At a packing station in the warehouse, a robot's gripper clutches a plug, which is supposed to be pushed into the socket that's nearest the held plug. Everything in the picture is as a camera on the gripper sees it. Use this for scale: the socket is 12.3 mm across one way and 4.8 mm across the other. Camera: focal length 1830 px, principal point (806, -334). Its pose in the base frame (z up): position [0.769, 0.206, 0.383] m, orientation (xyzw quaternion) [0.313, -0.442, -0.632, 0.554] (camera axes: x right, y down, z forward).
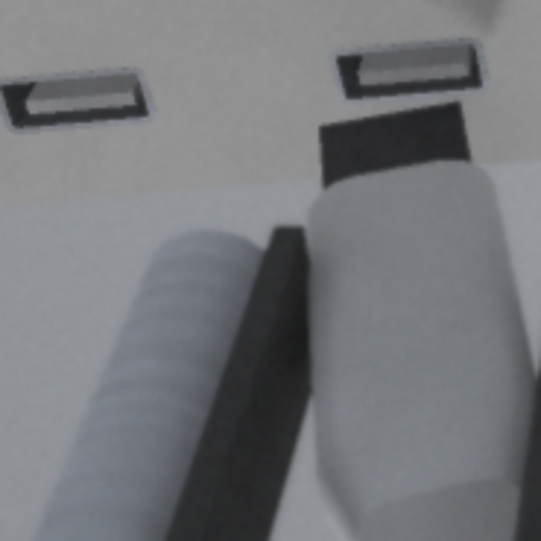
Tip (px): (392, 133)
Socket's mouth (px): (409, 71)
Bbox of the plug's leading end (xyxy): [318, 98, 465, 168]
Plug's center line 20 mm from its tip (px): (411, 282)
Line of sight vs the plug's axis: 34 degrees
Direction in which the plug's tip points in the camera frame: [-0.28, -0.34, 0.90]
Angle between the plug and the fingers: 16 degrees
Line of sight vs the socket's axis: 38 degrees
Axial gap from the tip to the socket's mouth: 0.43 cm
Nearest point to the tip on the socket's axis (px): (400, 102)
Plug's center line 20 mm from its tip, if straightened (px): (342, 303)
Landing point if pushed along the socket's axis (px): (402, 101)

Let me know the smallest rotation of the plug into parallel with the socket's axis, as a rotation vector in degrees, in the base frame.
[0, -2, 15]

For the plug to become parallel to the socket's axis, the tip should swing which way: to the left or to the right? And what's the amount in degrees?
13 degrees right

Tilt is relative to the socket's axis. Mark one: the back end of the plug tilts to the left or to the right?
right

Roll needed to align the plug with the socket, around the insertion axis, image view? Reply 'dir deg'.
ccw 5

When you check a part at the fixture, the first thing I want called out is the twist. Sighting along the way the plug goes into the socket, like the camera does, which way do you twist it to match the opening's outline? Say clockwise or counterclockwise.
counterclockwise

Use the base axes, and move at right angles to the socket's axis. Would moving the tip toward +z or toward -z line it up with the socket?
-z

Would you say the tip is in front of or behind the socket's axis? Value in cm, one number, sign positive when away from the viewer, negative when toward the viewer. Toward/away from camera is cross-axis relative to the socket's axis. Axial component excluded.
0.34

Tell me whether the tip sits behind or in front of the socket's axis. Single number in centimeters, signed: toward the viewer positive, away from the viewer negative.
-0.34

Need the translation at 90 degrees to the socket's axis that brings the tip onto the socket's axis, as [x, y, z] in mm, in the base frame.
[-0.3, -1.3, -3.1]

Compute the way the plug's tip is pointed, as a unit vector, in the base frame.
[-0.89, 0.46, 0.04]

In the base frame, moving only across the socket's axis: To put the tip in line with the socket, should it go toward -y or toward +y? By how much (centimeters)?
0.13 cm -y

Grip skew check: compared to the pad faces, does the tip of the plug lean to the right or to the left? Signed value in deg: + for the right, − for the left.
-15

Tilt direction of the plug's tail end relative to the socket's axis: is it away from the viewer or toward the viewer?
Toward

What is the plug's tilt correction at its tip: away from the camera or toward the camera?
The tip needs 9° toward the camera.
